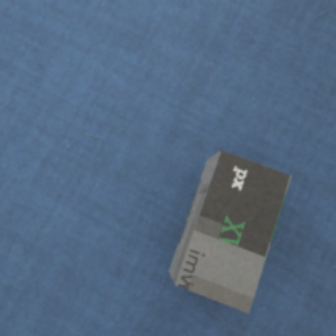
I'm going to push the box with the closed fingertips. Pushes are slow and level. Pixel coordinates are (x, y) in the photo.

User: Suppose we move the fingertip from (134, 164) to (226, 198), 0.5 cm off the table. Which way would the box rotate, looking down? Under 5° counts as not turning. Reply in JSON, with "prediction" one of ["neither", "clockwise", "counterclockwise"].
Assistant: {"prediction": "clockwise"}
